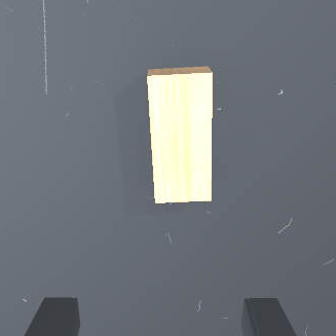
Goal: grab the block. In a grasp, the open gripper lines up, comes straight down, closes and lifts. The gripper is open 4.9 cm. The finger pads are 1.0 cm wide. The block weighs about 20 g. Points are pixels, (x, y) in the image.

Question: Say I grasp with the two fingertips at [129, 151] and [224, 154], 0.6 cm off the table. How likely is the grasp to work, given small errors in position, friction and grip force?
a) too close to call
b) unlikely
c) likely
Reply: c
